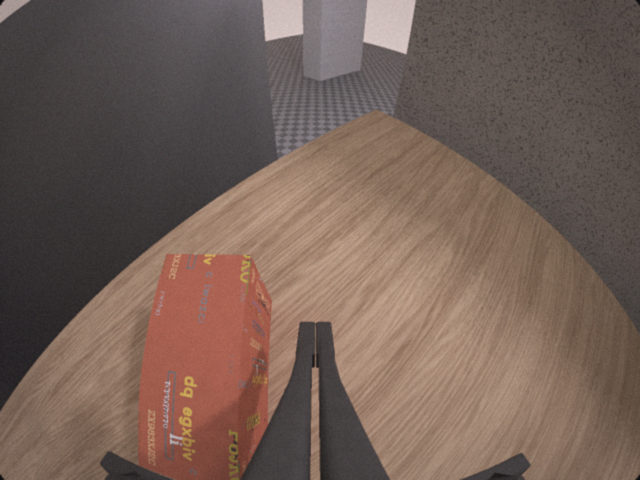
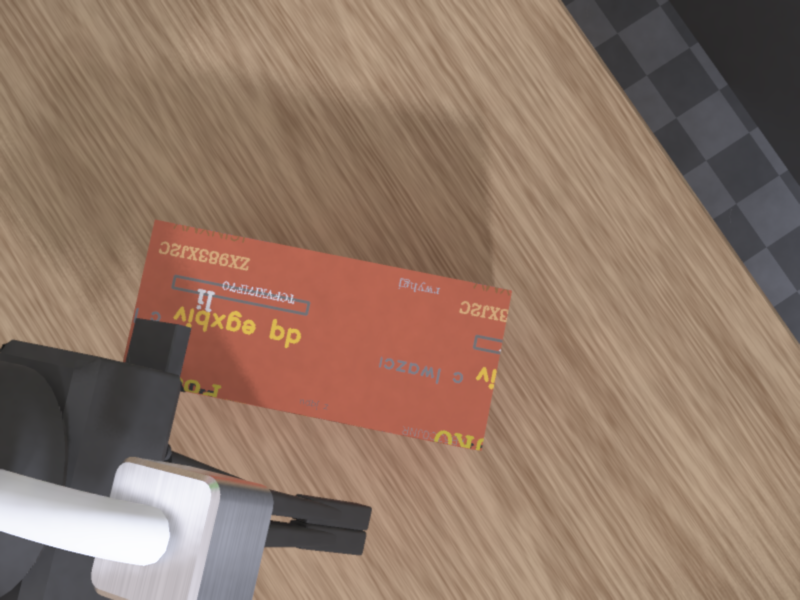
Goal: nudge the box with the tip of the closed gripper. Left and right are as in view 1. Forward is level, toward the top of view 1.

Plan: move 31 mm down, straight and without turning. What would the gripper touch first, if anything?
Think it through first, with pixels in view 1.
Path of the gripper's tip: (315, 328) to (315, 338)
Height above the table: 60 mm to 29 mm
Nothing is in the way.
Answer: Nothing

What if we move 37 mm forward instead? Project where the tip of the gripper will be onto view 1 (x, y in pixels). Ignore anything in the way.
(315, 271)

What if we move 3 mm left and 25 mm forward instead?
(311, 289)
